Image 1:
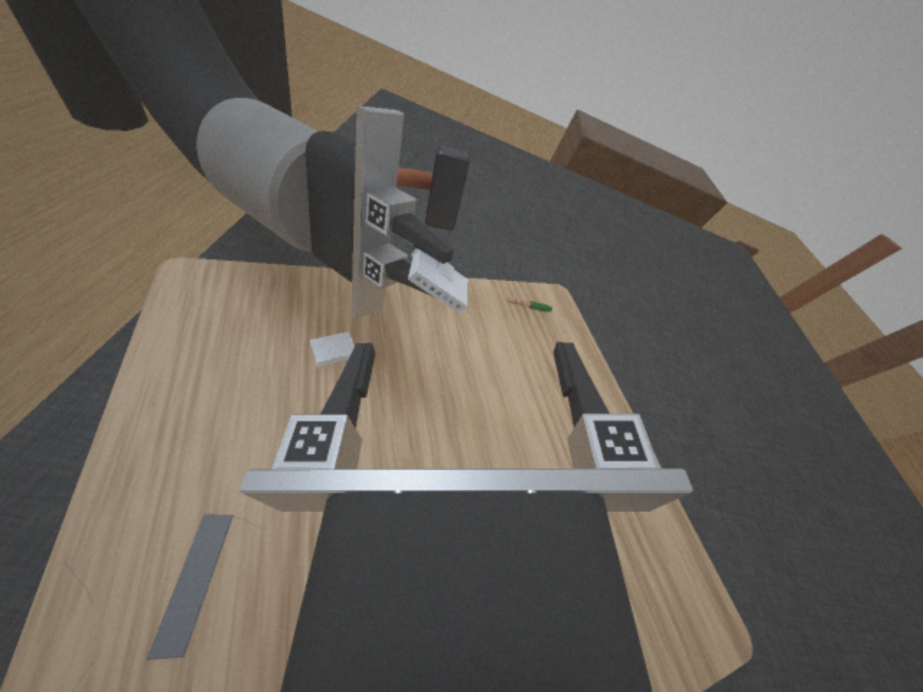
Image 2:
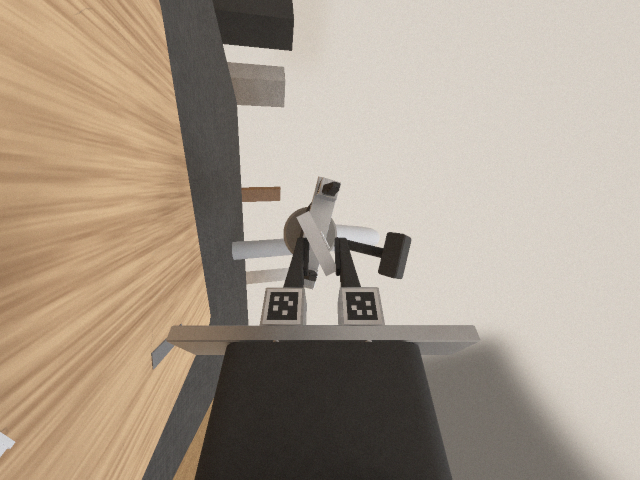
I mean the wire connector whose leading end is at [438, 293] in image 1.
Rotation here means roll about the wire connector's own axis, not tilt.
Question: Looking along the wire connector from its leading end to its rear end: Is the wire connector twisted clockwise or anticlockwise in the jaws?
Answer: Clockwise

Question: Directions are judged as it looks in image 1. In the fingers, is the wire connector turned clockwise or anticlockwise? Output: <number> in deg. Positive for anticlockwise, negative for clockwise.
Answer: -26
